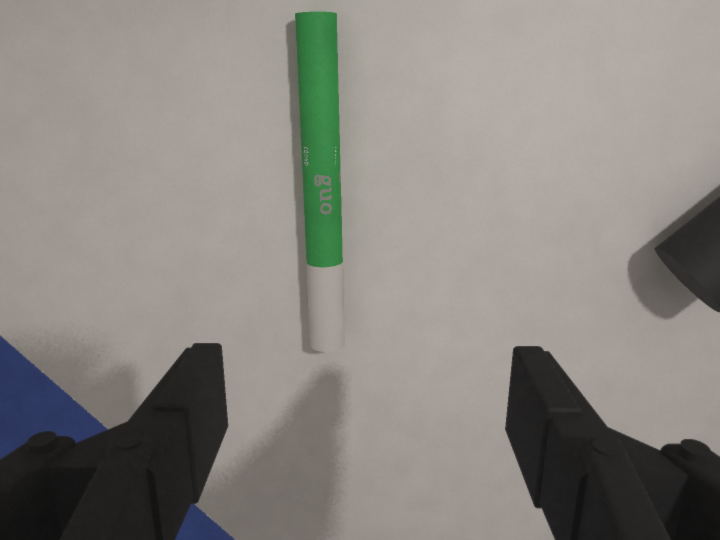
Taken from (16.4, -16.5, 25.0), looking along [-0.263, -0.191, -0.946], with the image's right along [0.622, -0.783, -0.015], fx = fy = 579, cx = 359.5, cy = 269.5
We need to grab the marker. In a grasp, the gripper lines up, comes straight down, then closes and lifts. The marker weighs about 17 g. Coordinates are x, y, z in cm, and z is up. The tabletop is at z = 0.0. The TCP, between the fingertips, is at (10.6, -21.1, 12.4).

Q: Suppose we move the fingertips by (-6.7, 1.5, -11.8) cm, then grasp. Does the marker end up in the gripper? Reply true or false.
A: false

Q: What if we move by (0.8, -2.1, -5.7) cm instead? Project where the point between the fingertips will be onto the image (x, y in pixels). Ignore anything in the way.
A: (431, 319)

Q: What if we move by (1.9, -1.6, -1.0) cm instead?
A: (459, 351)

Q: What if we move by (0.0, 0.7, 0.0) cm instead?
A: (345, 373)

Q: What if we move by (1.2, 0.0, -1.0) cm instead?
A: (396, 335)
